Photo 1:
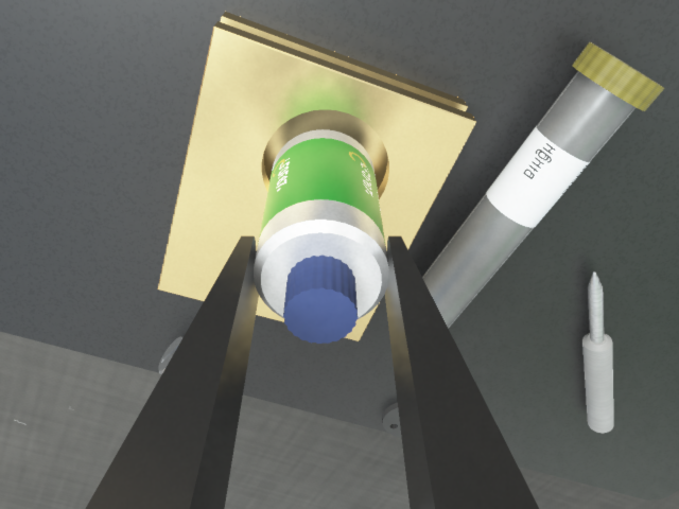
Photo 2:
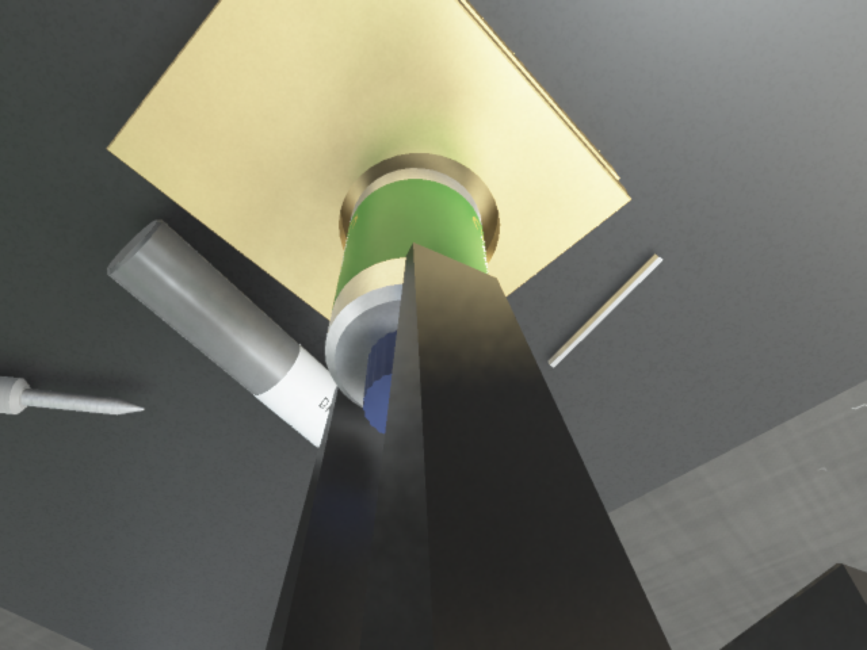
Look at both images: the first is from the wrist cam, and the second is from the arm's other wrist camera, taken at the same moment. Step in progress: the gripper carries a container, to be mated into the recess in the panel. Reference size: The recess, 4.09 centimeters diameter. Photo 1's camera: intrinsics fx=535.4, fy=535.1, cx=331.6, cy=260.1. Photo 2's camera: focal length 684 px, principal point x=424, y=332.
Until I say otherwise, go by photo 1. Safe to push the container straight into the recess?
Yes. It's lined up and straight, so guide it straight in.
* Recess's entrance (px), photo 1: x=325, y=171
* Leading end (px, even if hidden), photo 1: x=323, y=175
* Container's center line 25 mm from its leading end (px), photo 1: x=322, y=216
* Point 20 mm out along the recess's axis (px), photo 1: x=324, y=202
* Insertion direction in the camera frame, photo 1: [0.00, -0.59, 0.81]
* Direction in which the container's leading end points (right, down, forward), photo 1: [0.00, -0.59, 0.81]
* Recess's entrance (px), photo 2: x=419, y=230
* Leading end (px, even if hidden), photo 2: x=416, y=226
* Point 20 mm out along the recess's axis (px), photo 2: x=418, y=270
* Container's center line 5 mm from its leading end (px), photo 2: x=415, y=235
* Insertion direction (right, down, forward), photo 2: [0.00, -0.59, 0.81]
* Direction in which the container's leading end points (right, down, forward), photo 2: [0.01, -0.59, 0.81]
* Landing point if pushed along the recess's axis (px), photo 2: x=416, y=226
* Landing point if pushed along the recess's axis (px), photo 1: x=323, y=175
